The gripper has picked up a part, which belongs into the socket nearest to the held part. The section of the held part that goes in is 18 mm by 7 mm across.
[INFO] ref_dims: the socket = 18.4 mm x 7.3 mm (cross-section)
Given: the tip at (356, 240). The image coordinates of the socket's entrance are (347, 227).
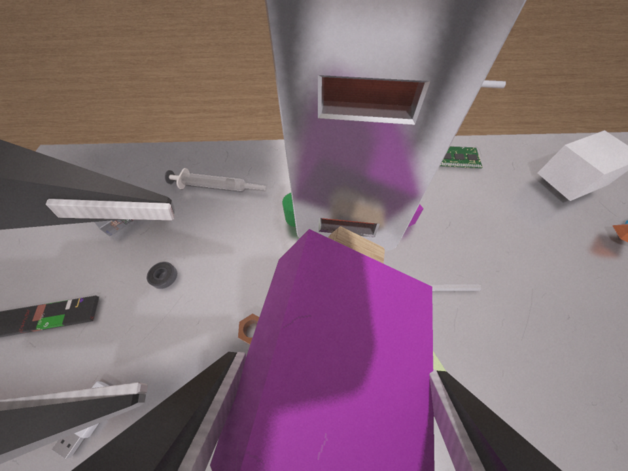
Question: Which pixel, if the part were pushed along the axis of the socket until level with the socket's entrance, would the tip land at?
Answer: (357, 233)
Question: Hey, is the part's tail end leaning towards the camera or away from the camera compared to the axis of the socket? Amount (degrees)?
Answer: Towards, 2°
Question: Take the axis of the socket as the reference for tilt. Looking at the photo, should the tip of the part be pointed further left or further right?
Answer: It should be pointed further left.
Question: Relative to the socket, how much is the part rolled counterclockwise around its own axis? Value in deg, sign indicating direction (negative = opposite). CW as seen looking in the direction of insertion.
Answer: -27
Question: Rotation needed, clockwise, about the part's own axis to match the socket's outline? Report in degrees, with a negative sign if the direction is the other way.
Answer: -27
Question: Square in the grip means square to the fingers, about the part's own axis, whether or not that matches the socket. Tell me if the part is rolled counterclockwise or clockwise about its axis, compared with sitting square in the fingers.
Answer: Clockwise
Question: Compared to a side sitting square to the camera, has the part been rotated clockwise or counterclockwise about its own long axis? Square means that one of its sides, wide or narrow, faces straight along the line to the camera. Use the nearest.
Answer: Clockwise
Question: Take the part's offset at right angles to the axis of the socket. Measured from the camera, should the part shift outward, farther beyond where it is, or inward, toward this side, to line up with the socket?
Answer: Inward
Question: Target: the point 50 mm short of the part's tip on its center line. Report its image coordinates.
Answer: (328, 415)
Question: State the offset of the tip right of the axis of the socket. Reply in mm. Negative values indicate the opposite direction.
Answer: 3
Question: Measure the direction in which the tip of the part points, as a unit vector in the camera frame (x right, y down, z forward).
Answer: [0.22, -0.82, 0.52]
